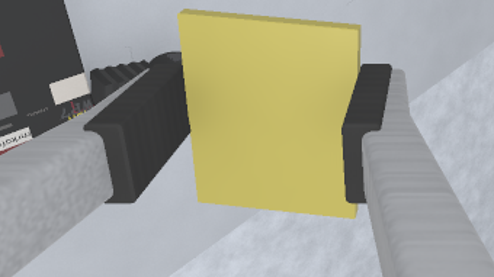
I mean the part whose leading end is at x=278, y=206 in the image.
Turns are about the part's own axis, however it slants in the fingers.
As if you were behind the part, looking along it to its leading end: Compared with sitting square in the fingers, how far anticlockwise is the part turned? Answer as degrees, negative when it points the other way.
-4
